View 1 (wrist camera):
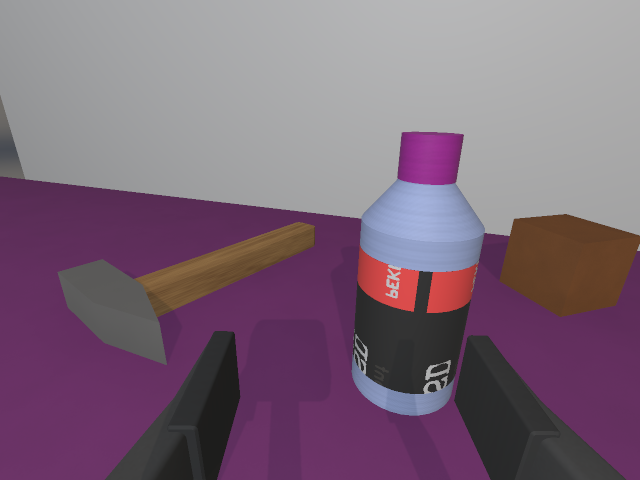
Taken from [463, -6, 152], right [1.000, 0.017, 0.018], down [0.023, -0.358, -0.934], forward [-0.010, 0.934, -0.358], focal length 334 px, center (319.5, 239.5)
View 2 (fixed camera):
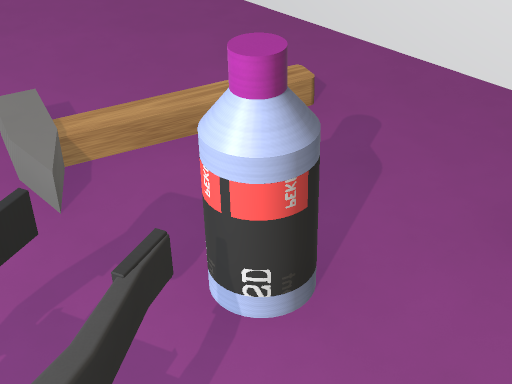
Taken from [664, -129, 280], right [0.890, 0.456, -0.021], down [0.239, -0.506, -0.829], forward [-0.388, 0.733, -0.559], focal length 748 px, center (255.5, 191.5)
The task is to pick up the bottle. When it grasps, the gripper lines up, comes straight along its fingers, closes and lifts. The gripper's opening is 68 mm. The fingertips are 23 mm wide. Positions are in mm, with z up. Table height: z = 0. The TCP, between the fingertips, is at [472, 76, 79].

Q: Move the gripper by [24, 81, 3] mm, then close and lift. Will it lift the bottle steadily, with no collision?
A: No.

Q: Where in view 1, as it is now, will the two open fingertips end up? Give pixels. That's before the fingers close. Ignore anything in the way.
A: [320, 253] and [449, 255]

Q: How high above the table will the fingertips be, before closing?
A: 82 mm
